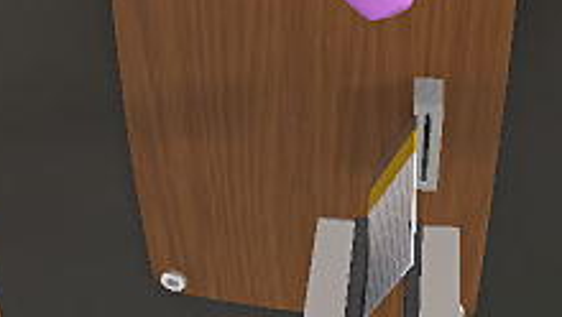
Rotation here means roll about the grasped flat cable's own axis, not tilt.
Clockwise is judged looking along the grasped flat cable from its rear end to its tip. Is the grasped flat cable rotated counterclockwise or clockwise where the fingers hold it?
clockwise

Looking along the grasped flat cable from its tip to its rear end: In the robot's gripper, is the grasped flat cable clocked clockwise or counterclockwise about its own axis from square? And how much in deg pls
counterclockwise, 25°

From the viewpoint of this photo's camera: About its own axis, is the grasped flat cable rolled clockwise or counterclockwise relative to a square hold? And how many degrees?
clockwise, 25°
